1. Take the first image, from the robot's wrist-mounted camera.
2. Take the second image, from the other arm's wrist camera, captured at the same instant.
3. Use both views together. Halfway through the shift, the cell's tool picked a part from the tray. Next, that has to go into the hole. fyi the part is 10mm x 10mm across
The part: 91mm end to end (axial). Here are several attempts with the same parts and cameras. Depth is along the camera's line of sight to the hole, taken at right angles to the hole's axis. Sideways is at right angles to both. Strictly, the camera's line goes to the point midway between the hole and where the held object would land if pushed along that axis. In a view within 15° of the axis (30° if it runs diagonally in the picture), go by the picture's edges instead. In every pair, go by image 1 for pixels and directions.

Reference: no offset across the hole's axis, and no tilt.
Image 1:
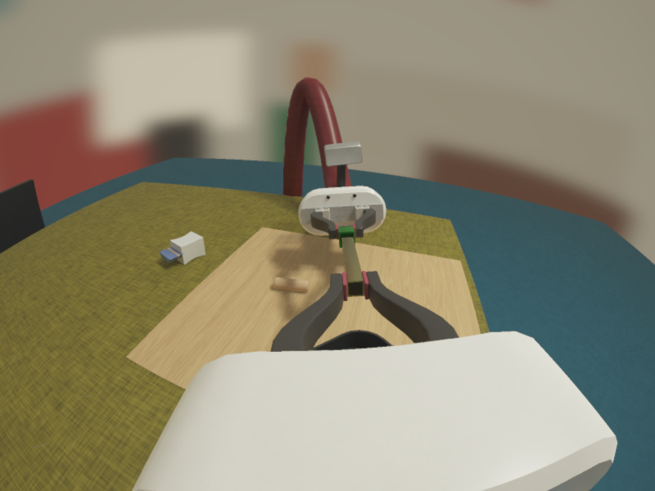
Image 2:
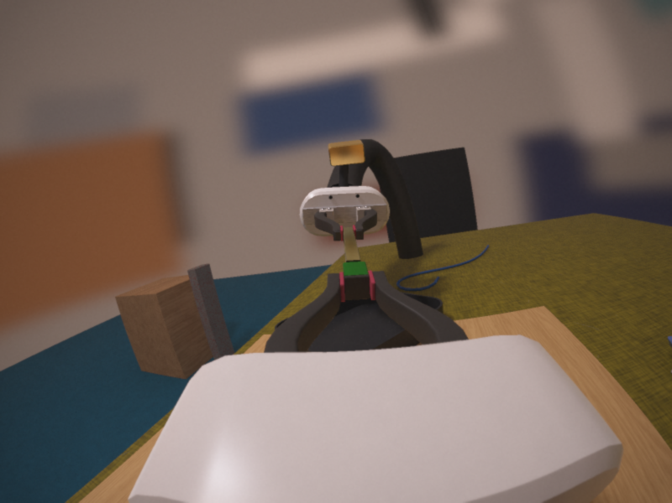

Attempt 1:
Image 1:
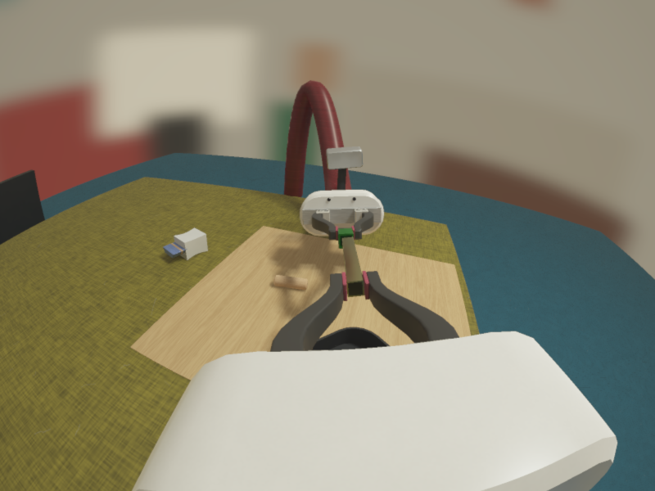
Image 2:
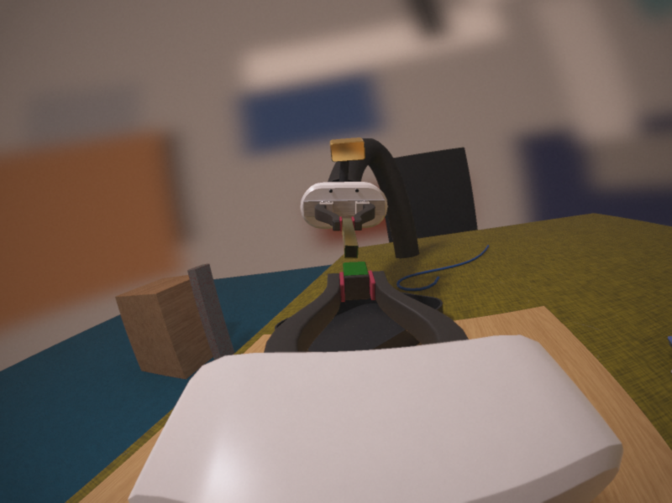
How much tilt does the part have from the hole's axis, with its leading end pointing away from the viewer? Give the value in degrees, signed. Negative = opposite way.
0
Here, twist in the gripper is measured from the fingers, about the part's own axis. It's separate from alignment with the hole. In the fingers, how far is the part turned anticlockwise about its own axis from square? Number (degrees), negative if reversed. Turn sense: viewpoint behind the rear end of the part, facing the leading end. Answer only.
3

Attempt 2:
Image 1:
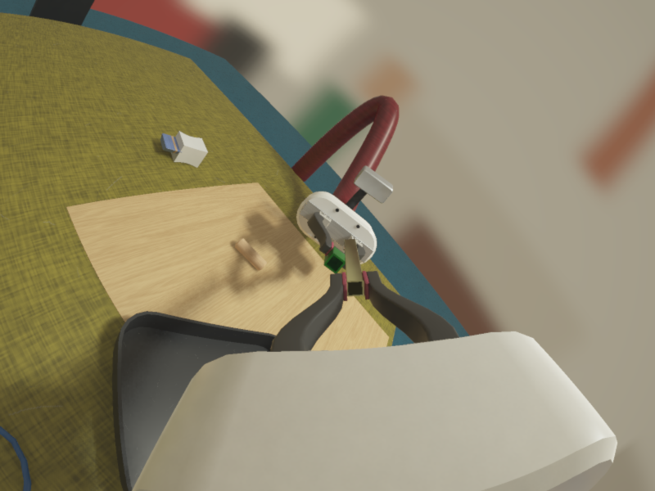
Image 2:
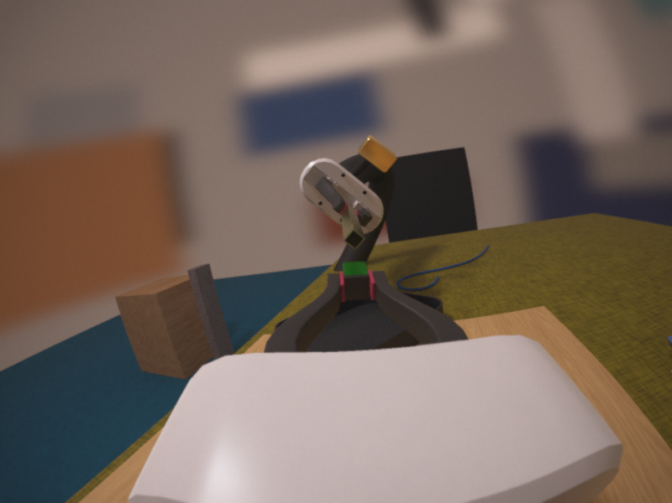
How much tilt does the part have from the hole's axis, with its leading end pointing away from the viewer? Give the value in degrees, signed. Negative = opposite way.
0
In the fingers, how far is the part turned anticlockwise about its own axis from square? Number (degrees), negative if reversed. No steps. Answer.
0

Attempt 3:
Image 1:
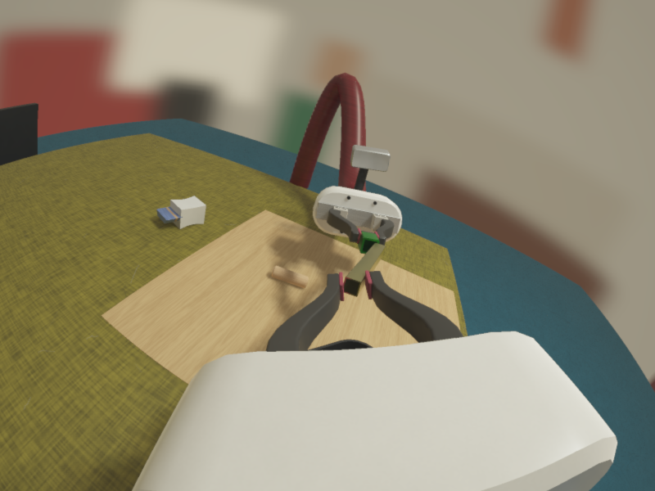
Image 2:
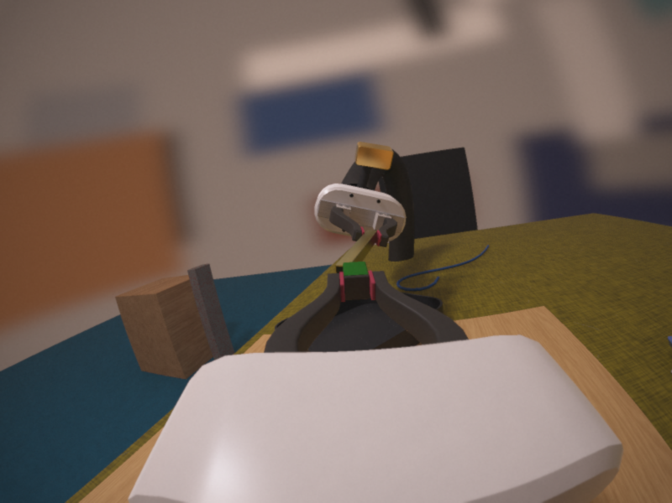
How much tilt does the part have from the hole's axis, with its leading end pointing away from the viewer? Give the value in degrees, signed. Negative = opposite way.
12
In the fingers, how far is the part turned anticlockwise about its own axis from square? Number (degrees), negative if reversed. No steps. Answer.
-17

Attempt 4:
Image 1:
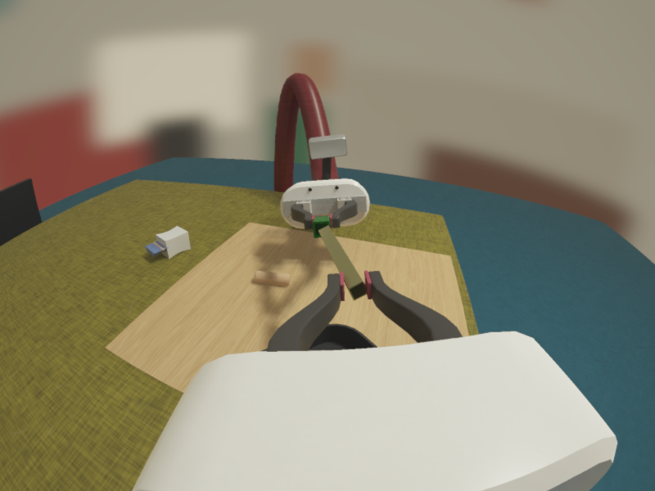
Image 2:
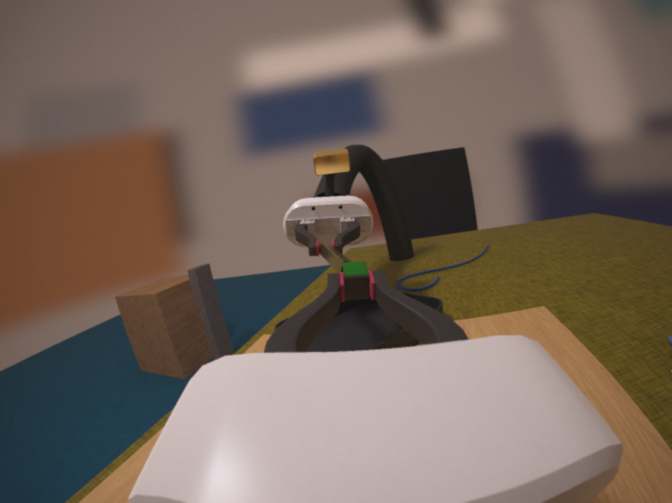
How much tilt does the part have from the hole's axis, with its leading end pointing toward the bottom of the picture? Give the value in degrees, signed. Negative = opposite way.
-7
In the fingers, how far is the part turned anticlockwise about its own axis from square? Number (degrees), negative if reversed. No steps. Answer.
20

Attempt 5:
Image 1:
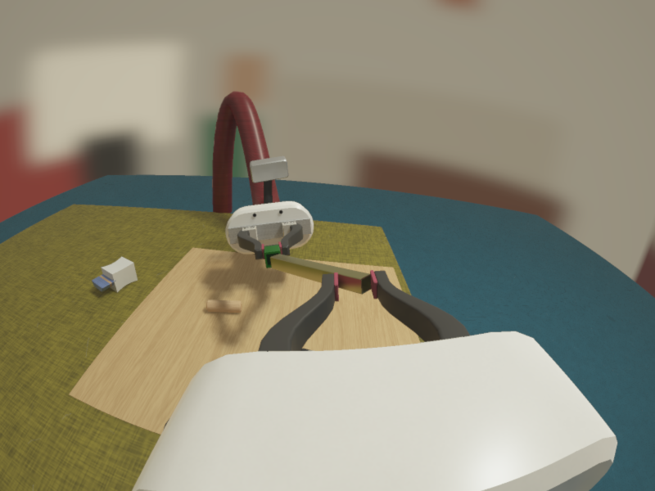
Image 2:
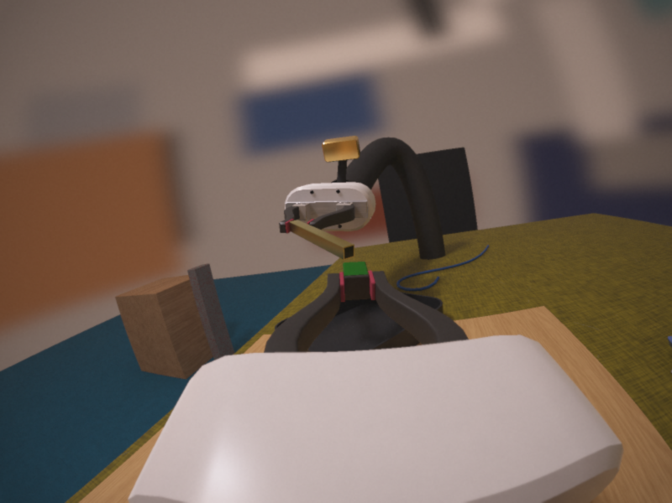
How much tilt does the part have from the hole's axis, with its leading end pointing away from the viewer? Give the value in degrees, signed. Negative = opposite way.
3
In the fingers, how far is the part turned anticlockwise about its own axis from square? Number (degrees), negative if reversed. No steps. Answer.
2
